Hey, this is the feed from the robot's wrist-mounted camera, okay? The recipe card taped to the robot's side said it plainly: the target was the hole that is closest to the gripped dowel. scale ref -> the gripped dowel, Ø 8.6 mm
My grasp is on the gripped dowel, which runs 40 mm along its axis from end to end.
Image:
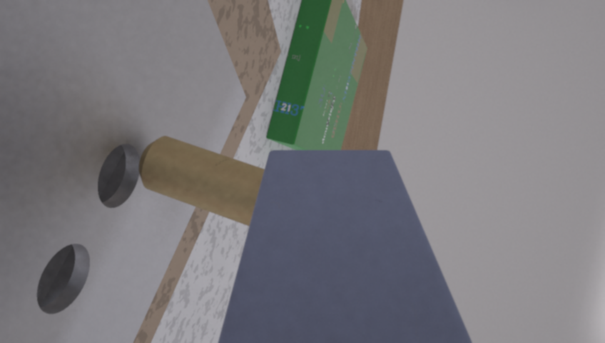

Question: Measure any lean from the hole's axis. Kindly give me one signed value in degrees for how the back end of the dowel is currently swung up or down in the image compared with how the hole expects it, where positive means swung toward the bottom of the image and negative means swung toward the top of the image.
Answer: +3°

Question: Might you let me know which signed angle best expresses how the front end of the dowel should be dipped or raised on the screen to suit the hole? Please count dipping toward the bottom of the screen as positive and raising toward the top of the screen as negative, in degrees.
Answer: +3°

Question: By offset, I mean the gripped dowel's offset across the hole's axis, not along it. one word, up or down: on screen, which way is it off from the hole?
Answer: up

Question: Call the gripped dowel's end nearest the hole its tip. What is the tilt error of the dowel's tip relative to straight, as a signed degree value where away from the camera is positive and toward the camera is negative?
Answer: -4°

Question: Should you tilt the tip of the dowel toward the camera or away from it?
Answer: away

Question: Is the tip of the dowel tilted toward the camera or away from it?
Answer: toward

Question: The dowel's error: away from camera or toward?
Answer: Away from the camera.
